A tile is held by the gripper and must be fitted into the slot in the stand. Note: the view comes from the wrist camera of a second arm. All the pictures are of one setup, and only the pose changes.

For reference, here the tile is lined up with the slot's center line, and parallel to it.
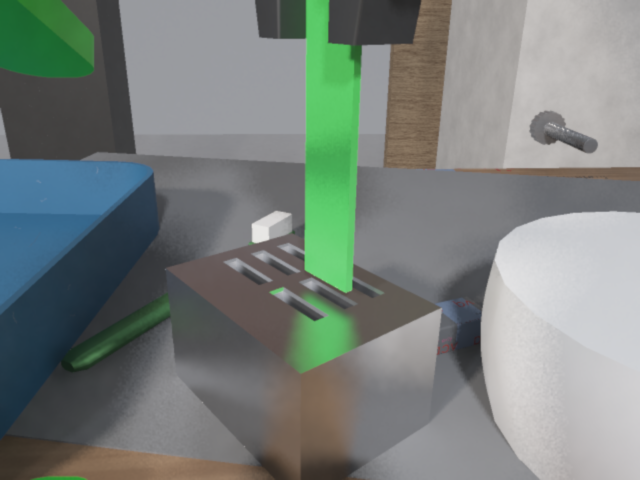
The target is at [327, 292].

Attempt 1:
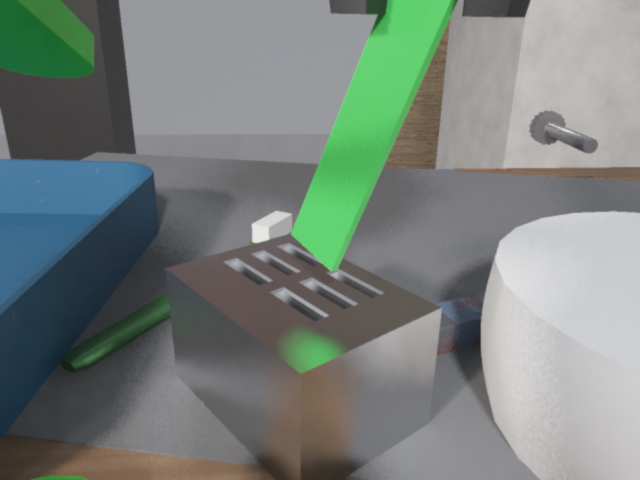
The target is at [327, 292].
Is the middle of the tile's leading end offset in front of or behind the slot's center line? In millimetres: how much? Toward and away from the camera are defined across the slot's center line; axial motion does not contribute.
In front, 2.6 mm

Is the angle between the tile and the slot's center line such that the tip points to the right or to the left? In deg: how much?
Left, 20°

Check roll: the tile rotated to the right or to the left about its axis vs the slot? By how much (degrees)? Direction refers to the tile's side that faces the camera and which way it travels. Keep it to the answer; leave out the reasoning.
Right, 2°

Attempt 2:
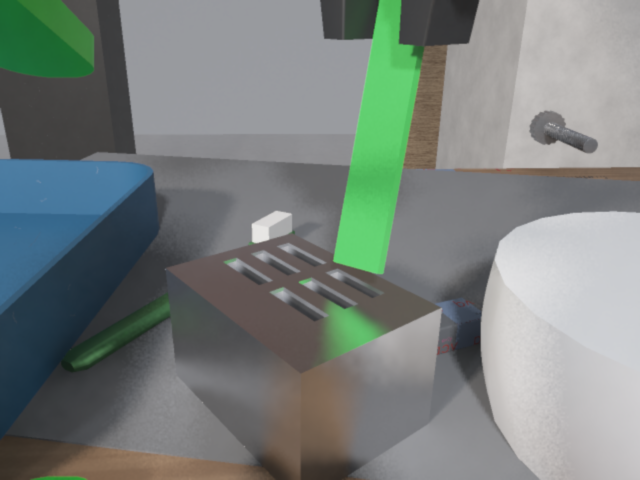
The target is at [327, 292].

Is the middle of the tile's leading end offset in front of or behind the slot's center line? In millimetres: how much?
Behind, 1.9 mm

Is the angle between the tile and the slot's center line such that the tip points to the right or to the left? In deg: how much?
Left, 8°

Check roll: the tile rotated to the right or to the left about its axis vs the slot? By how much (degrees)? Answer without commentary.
0°

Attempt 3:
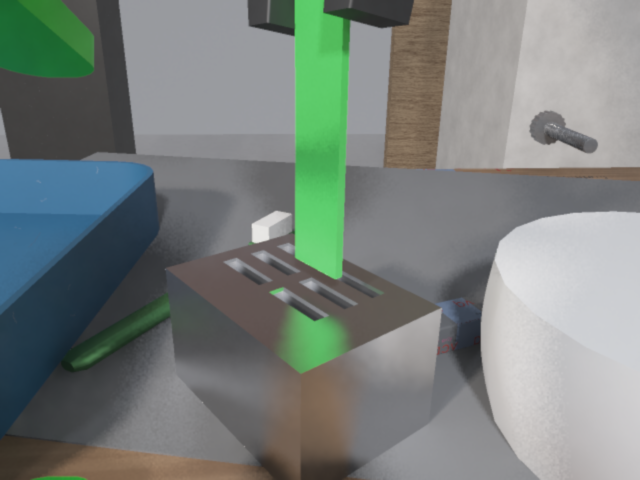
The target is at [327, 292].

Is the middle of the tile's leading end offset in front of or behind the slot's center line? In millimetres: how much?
Behind, 1.5 mm

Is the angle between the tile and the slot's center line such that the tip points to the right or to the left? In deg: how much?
0°

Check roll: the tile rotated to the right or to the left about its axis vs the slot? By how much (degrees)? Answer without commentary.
0°

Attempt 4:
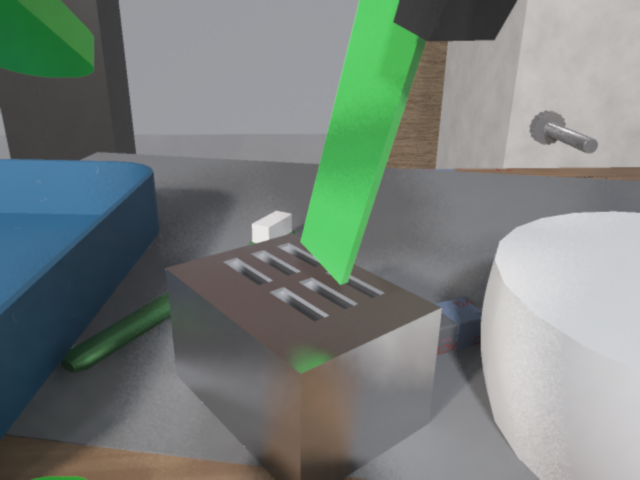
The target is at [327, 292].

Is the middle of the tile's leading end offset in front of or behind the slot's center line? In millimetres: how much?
In front, 10.9 mm

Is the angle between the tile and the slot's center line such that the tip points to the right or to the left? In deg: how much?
Left, 12°

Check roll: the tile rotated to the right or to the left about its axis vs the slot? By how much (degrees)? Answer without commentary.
Left, 2°

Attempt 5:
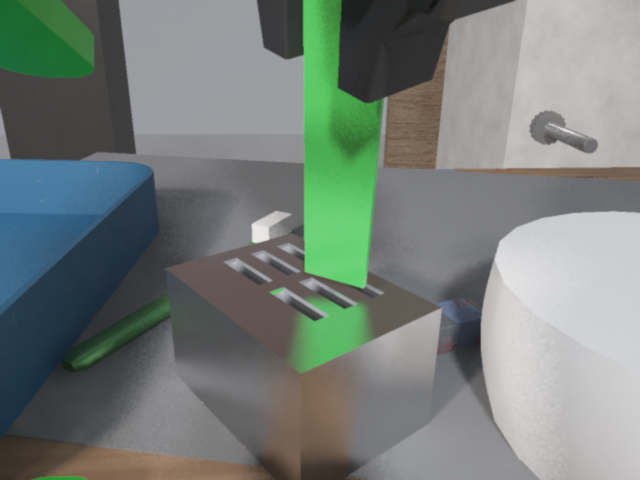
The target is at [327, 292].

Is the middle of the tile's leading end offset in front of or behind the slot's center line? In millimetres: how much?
Behind, 1.7 mm

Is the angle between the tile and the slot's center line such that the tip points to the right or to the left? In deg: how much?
Left, 1°

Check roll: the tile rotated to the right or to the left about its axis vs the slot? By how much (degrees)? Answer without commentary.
Right, 30°

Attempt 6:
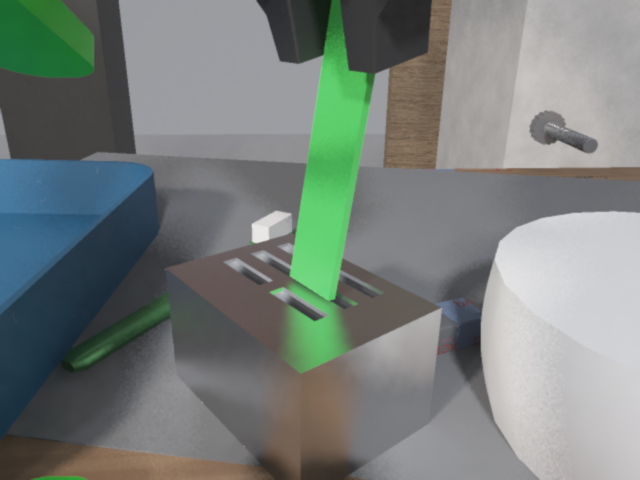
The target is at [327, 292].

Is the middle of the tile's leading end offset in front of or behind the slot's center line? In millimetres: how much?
Behind, 1.6 mm

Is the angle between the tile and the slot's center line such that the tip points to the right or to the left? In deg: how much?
Left, 8°

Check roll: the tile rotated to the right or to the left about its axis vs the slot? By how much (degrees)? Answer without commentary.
0°

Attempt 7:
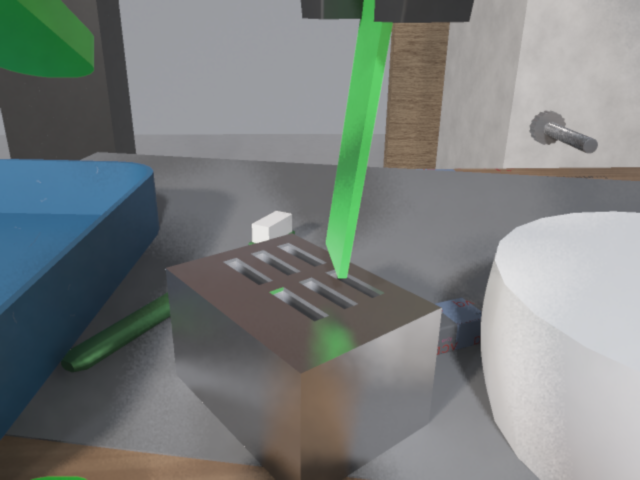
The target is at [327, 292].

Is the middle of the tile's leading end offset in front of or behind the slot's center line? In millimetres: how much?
Behind, 0.8 mm

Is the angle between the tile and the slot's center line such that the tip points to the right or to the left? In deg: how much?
Left, 7°

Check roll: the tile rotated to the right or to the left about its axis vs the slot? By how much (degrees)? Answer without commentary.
Left, 28°
